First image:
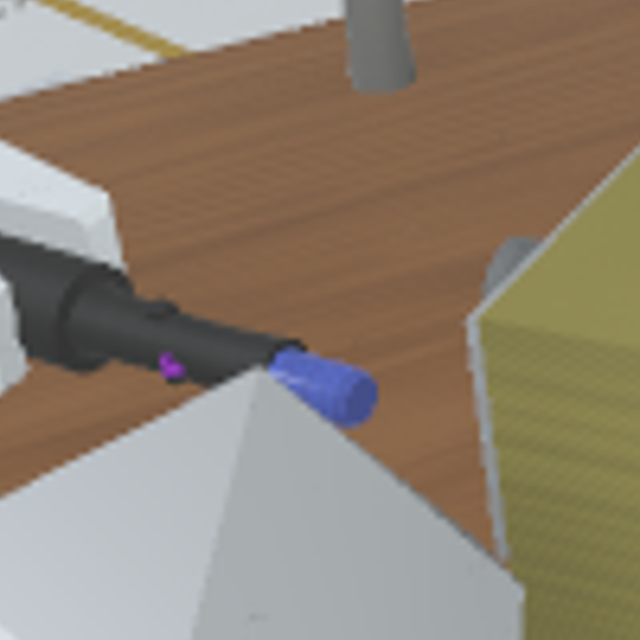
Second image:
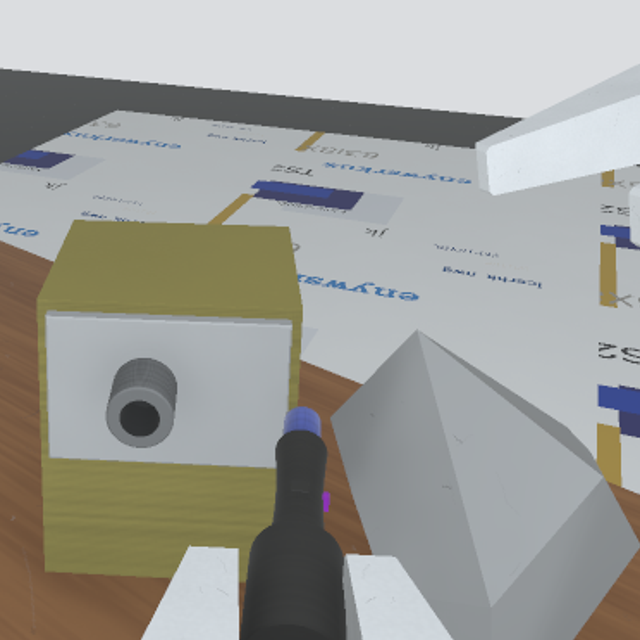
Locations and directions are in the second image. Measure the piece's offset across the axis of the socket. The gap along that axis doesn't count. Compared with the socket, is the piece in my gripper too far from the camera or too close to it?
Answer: It's too close to the camera.
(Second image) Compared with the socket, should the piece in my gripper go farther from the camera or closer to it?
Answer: It should go farther from the camera.
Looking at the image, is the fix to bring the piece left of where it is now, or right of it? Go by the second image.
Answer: The fix is to bring it left.
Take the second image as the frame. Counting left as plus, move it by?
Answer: 29.8 mm
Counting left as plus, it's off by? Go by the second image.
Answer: -29.8 mm
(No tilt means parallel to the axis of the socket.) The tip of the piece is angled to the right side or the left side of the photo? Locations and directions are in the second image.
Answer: It is angled to the right side.
